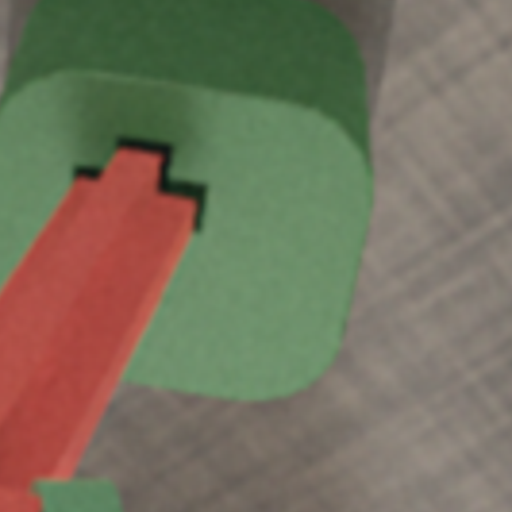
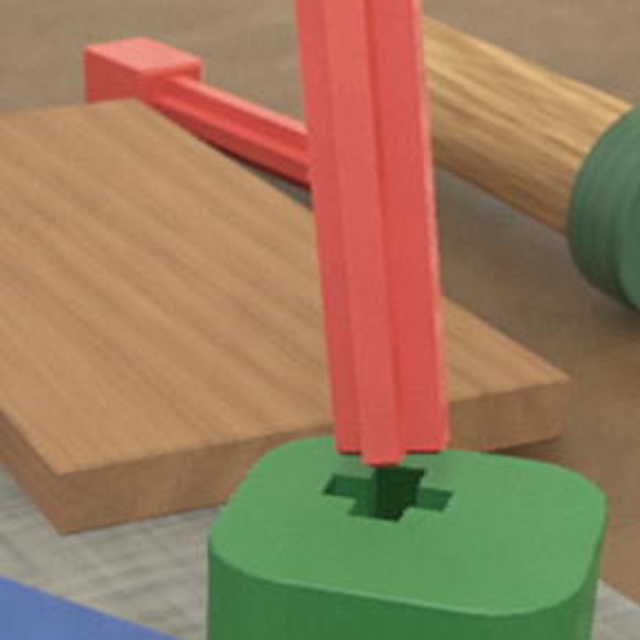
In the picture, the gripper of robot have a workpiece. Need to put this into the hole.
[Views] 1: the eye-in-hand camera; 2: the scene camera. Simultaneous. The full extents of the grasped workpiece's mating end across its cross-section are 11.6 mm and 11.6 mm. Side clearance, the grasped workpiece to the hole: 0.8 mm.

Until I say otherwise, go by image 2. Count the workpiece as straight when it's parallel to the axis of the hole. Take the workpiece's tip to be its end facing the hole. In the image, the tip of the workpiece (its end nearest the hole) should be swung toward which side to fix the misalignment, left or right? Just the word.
left

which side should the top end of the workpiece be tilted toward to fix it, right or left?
right

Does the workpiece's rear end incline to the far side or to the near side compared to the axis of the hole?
Far side

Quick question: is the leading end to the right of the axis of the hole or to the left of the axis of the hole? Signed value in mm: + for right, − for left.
0.3

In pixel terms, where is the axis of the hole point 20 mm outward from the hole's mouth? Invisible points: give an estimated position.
[399, 314]

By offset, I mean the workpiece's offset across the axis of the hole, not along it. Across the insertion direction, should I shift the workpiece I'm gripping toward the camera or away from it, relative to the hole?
I should shift it toward the camera.

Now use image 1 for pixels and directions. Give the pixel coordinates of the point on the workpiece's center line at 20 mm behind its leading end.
[81, 297]

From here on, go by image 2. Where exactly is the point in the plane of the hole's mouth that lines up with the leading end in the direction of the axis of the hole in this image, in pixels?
[391, 484]

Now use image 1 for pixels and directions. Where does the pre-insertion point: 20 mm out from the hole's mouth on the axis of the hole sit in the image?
[117, 310]

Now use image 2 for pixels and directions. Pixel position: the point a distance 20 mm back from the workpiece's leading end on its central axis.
[378, 266]

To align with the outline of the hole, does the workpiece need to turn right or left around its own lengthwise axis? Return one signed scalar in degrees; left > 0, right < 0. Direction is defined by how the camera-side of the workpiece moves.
1.5

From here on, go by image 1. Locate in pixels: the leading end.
[135, 204]

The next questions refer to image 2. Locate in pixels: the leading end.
[393, 451]

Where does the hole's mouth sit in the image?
[387, 491]

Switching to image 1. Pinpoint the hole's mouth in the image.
[137, 199]

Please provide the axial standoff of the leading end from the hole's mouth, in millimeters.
3.9 mm

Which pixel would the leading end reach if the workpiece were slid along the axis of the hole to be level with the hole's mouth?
[139, 184]

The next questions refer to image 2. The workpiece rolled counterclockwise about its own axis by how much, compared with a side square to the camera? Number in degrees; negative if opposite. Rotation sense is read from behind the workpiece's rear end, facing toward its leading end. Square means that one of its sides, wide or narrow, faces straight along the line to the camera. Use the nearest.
-13.4

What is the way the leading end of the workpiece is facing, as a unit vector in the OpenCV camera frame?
[0.12, 0.90, 0.41]

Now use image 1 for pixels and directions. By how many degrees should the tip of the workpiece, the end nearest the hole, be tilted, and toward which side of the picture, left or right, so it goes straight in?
9.1° to the left

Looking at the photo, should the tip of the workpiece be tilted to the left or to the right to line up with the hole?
To the left.
